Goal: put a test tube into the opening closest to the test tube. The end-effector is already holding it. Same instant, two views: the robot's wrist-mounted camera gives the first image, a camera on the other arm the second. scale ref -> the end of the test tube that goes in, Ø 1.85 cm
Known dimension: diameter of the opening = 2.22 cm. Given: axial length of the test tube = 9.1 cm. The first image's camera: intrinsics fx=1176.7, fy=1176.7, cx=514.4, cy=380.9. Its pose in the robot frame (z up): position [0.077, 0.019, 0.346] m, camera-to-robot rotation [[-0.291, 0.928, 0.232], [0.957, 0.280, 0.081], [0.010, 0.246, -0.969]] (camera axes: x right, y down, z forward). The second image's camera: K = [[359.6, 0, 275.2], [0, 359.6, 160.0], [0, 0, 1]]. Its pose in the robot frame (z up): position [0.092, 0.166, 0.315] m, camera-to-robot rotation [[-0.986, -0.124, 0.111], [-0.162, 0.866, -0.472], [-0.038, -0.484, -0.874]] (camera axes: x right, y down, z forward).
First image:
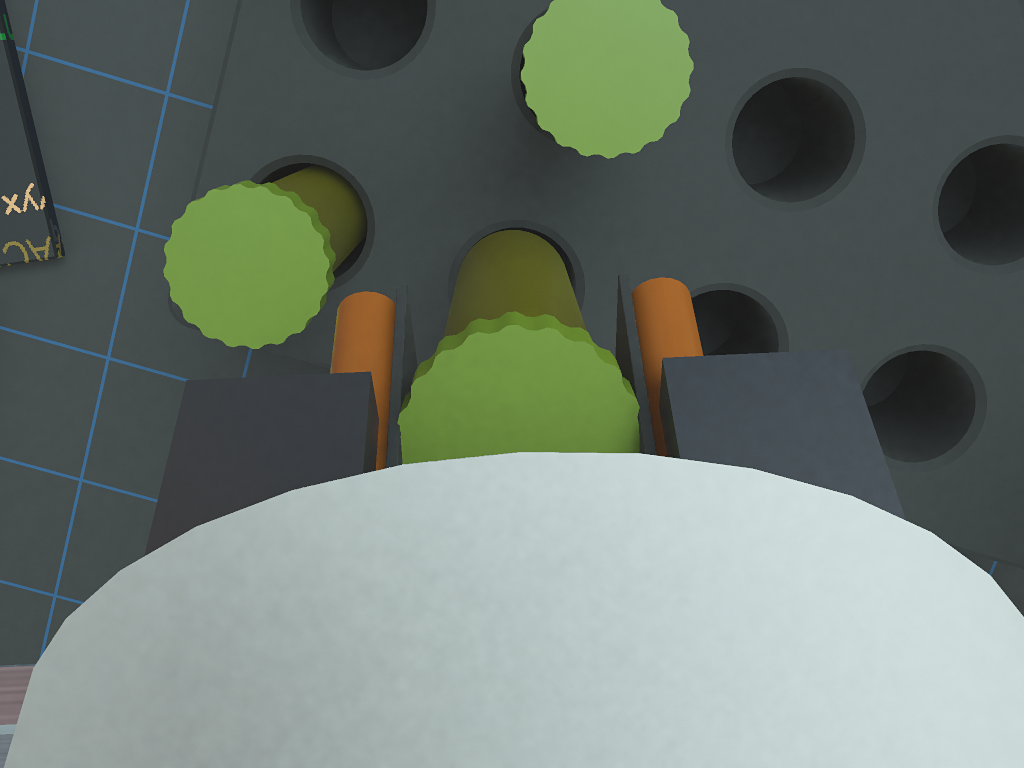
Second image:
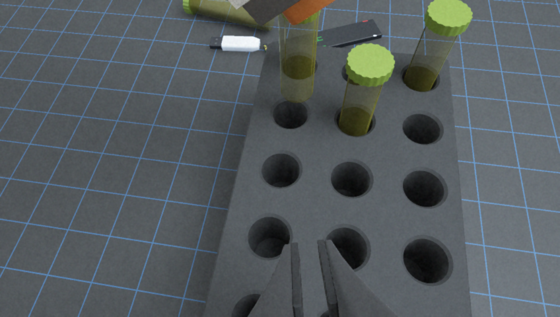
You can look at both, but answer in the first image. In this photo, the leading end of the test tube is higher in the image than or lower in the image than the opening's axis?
Higher

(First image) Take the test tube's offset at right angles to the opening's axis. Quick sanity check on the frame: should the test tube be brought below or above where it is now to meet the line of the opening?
Below

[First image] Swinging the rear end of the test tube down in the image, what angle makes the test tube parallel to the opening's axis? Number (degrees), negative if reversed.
0

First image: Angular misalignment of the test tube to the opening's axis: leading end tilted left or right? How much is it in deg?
0°
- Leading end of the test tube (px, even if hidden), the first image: [512, 284]
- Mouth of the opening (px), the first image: [516, 288]
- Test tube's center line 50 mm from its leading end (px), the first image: [515, 350]
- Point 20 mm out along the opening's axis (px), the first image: [517, 308]
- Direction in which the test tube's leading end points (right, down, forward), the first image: [-0.01, -0.25, 0.97]
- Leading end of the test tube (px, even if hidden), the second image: [296, 91]
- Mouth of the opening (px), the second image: [290, 112]
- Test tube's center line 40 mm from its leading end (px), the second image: [298, 37]
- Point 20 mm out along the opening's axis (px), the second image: [290, 92]
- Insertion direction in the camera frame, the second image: [0.04, 0.48, 0.87]
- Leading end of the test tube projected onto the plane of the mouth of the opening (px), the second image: [296, 110]
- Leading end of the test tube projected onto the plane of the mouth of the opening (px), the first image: [511, 267]
